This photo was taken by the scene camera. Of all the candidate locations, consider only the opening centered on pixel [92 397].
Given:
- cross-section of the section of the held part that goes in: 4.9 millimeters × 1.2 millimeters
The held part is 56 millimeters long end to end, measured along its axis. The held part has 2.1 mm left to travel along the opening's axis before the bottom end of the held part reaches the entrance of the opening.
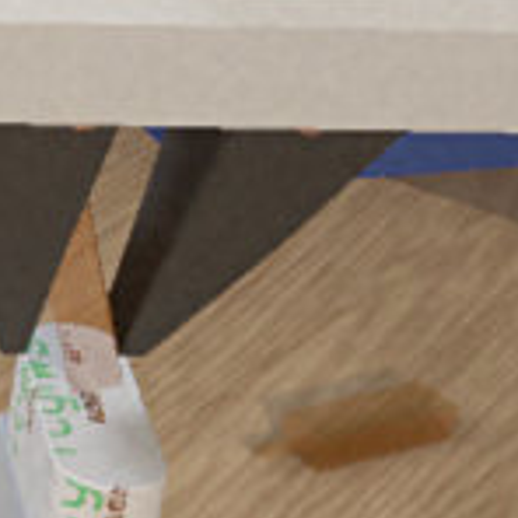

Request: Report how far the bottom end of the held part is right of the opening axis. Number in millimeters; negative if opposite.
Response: 1.9
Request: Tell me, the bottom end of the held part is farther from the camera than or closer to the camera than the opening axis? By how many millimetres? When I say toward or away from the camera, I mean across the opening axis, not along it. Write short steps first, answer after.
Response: Bottom at (101, 412), opening at (92, 397)
Gap along the axis ≈ 2.1 mm
Pushed straight in, it lands at (99, 422)
Its miss has a component of 23.0 px closer to the camera
Scale that way ≈ 2.82 px/mm
Offset = 23.0 / 2.82 = 8.2 mm
So: closer, 8.2 mm
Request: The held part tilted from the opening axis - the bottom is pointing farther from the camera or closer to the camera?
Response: farther
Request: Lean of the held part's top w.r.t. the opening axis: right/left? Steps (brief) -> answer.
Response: Bottom at (101, 412)
30 mm back along its center line: (78, 297)
If it were straight, that would be at (124, 274)
The difference has a component of 41.7 px left
At about 5.79 px/mm, that's 41.7 / 5.79 = 7.2 mm
Its top leans asin(7.2 / 30) = 14° that way, so its bottom points right
So: left
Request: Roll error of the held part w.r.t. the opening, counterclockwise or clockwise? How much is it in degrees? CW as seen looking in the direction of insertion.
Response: Hard to tell from this view: somewhere between 32 degrees clockwise and 27 degrees counterclockwise. I'd look again from closer, or from another side.
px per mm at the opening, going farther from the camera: 2.8
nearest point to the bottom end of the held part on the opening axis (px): (94, 388)
